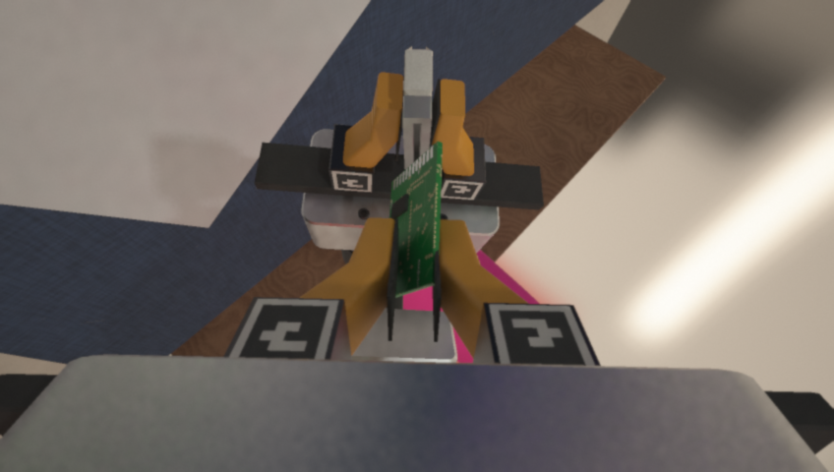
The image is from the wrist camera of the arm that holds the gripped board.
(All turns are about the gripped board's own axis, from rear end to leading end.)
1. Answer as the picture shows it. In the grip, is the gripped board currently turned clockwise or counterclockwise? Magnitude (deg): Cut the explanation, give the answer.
clockwise, 29.4°

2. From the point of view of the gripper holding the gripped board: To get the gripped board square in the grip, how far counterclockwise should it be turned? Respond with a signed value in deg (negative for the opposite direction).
29.4
